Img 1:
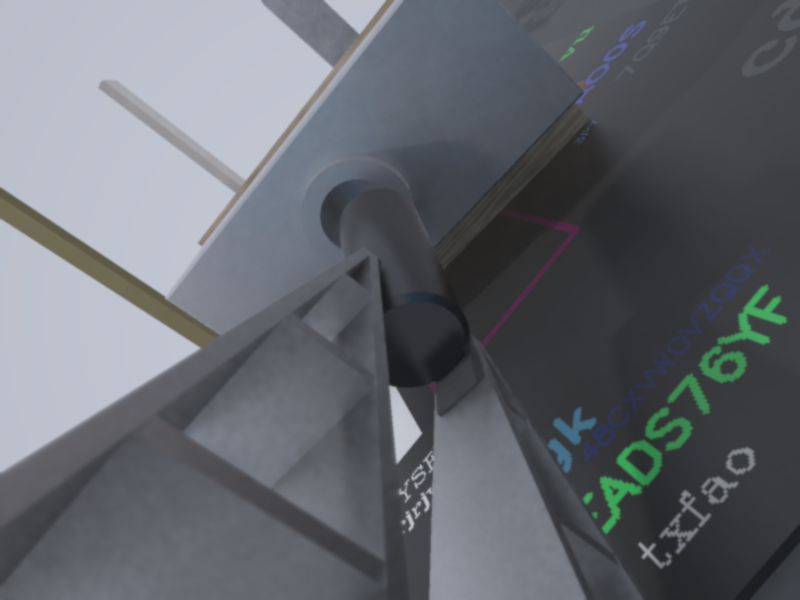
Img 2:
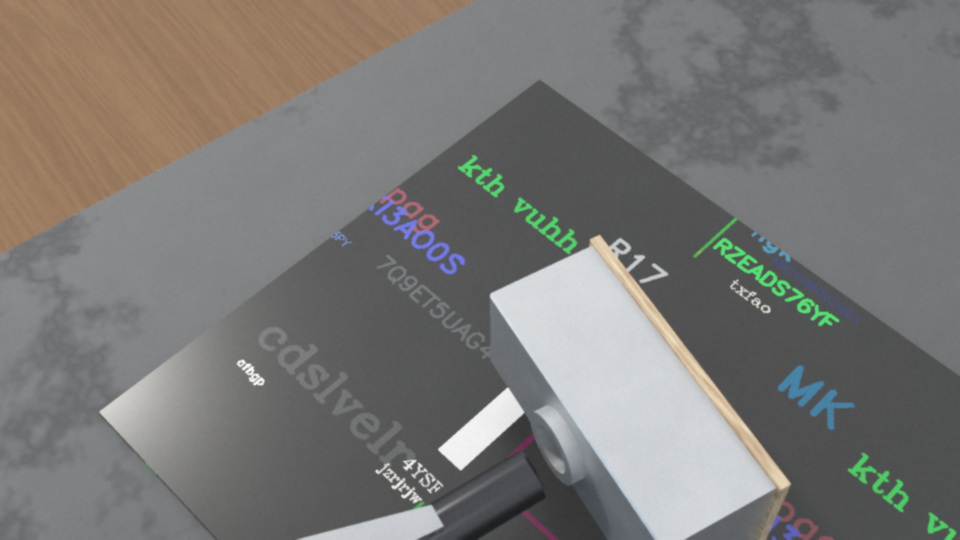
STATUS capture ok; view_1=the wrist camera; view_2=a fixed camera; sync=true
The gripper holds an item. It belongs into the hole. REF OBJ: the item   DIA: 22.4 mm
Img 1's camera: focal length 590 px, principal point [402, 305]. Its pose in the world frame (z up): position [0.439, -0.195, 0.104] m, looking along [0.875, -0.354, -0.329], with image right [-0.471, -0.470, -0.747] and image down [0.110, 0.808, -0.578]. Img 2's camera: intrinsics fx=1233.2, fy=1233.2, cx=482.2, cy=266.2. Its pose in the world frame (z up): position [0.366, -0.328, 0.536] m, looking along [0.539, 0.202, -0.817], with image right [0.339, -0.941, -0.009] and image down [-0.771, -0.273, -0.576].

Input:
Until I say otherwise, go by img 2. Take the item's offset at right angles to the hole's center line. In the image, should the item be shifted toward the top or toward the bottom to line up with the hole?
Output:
Toward the top

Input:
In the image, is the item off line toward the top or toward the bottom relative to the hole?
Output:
Toward the bottom

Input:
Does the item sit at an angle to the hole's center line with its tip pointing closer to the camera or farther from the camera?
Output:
closer
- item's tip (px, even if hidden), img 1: [379, 225]
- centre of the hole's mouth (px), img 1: [358, 217]
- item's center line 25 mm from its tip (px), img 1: [390, 265]
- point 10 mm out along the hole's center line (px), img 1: [357, 228]
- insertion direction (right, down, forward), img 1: [-0.05, -0.45, 0.89]
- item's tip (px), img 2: [534, 473]
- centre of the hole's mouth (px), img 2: [550, 448]
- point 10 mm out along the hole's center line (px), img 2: [529, 459]
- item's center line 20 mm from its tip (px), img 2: [492, 498]
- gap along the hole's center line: 10.7 mm
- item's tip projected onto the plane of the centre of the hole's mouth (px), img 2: [556, 461]
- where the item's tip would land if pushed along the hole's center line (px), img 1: [378, 213]

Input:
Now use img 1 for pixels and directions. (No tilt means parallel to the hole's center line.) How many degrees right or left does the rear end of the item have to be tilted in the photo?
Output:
6° left.

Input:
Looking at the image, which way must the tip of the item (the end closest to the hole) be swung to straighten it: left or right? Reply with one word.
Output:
right
